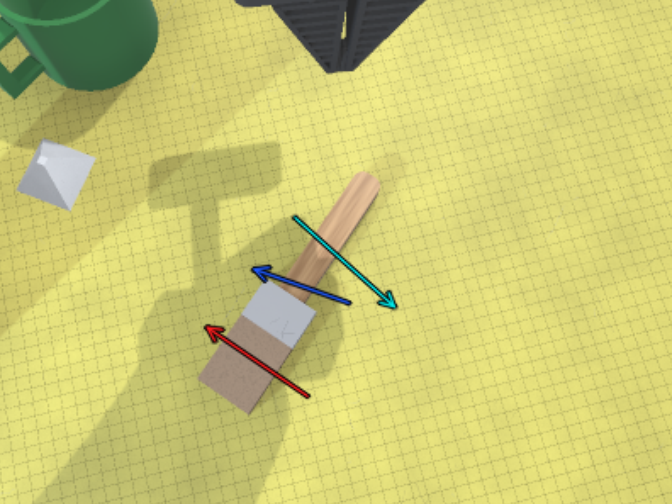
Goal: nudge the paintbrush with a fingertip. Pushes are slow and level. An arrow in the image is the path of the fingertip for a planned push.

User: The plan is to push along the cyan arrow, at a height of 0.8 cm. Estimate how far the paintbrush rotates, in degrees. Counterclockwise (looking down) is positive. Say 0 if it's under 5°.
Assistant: -46
